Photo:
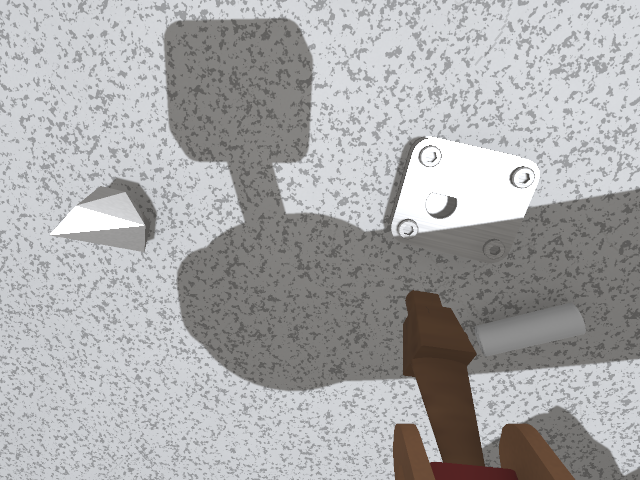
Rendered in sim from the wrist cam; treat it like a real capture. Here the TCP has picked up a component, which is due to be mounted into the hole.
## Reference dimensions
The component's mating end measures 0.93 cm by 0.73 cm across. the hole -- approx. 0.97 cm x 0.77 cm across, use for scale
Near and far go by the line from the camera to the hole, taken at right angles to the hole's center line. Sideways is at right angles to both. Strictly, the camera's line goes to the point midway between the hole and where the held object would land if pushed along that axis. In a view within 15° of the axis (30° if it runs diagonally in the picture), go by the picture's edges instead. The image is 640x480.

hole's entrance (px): (441, 204)
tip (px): (421, 297)
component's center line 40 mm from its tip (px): (460, 449)
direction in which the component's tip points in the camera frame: [0.01, -0.64, 0.77]
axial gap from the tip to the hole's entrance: 26.7 mm
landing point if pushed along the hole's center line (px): (410, 261)
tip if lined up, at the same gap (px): (461, 229)
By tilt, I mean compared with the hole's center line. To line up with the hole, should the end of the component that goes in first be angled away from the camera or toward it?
away
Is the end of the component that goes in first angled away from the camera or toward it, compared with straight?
toward
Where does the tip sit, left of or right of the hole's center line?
left
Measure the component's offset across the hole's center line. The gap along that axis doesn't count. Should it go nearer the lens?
Yes
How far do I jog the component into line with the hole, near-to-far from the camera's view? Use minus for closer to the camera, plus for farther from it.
-13.8 mm
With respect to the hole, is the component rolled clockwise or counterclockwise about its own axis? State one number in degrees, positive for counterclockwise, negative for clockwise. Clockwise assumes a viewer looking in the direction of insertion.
-1
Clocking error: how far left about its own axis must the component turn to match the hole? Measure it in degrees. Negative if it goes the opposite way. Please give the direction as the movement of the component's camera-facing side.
1
